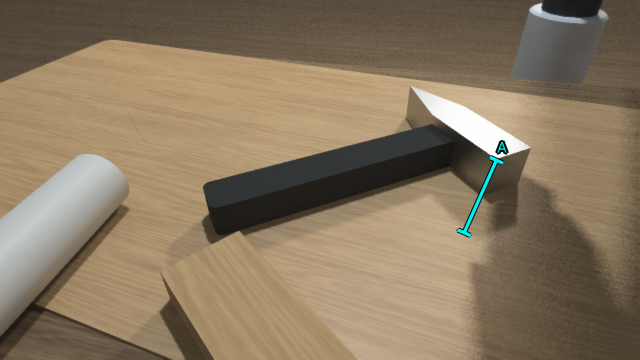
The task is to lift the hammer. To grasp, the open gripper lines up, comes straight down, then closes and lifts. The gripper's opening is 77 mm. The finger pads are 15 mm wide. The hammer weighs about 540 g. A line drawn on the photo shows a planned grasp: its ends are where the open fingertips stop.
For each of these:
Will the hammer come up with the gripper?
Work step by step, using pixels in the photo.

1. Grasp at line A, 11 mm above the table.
Open fingertips: [464, 232] and [496, 160]
Way in: a finger hits the hammer at [490, 136].
Answer: No
